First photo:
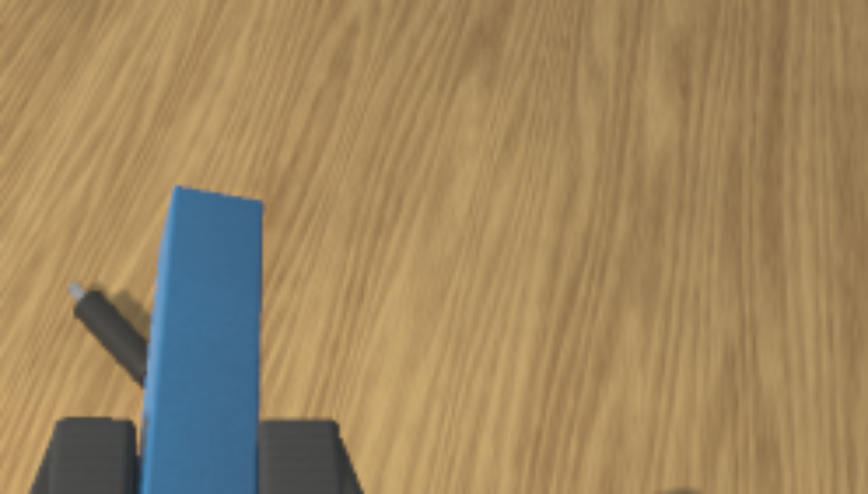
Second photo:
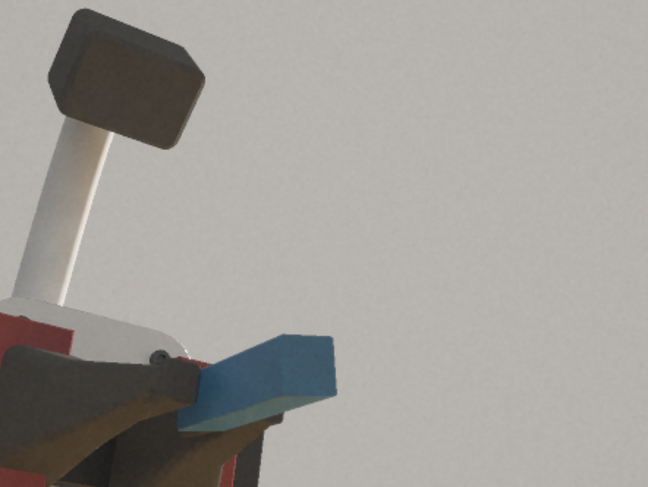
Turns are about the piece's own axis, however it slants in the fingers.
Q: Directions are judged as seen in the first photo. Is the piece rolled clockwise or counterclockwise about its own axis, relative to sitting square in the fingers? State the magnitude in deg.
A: clockwise, 10°

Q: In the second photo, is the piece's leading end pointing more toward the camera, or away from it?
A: toward

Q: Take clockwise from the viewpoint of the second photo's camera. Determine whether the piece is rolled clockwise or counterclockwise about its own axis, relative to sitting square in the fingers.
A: counterclockwise

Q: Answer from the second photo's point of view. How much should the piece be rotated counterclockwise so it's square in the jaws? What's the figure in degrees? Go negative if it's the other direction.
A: -10
